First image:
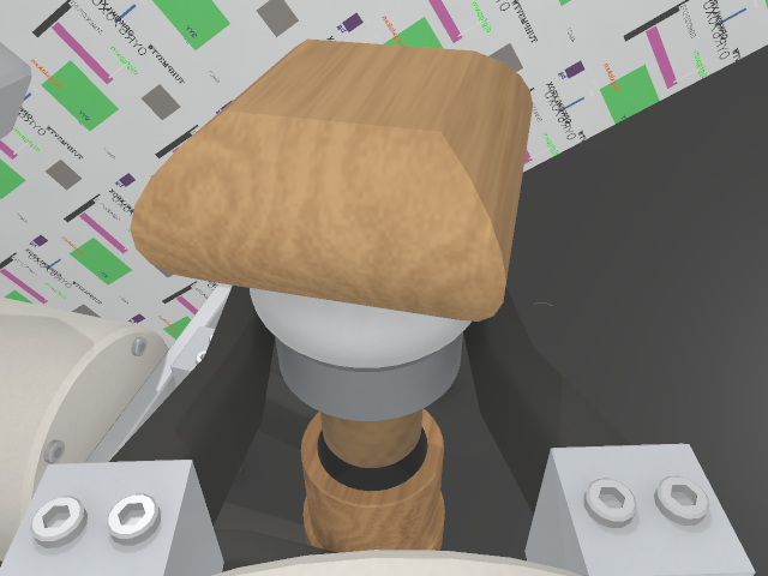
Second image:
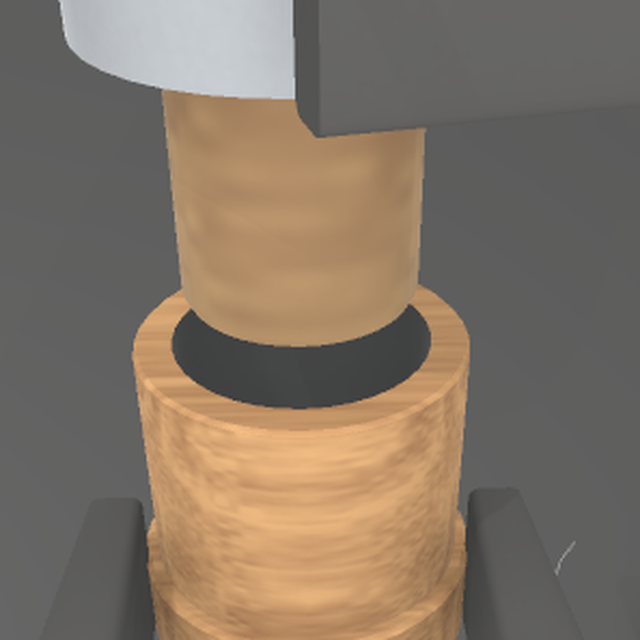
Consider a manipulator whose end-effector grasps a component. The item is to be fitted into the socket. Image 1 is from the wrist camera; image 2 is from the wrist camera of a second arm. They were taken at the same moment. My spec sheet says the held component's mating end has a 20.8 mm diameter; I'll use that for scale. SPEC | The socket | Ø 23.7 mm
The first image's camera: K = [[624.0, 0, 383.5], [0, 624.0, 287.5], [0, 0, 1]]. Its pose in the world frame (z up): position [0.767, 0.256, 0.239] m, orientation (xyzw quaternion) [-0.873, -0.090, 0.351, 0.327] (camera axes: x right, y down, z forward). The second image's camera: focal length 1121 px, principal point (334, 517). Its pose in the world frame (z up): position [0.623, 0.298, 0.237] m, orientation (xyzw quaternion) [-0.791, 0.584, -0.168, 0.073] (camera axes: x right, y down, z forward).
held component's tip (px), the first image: (372, 428)
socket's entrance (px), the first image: (372, 443)
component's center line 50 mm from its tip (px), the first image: (366, 227)
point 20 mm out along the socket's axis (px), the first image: (370, 378)
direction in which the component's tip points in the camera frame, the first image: [0.00, 0.79, 0.61]
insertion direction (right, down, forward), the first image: [0.00, 0.79, 0.61]
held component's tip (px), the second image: (300, 288)
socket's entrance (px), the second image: (301, 336)
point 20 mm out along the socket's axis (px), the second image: (295, 117)
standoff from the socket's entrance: 5 mm
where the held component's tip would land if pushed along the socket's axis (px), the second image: (301, 336)
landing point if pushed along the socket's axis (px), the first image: (372, 443)
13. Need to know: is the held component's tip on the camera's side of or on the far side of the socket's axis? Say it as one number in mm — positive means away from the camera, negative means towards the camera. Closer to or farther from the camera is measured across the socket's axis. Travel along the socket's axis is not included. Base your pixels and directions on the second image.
0
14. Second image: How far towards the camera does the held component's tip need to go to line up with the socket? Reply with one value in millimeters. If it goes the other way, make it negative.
0
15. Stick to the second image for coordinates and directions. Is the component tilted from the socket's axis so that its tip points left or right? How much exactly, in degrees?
0 degrees
